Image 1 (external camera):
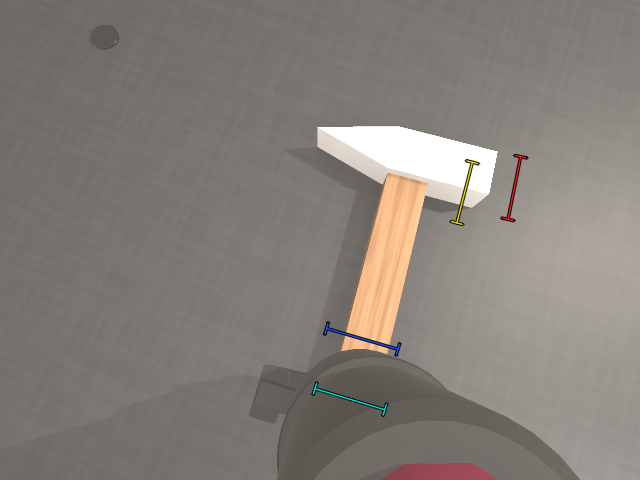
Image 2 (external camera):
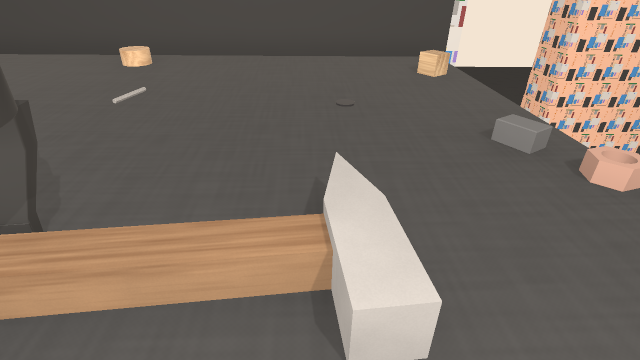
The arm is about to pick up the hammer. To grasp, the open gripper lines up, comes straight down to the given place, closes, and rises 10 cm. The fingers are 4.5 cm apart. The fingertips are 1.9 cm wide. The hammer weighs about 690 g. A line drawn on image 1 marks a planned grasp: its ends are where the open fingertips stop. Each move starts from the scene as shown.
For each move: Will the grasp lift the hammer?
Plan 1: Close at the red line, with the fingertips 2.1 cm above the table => No
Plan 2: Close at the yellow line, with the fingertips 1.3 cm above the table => No
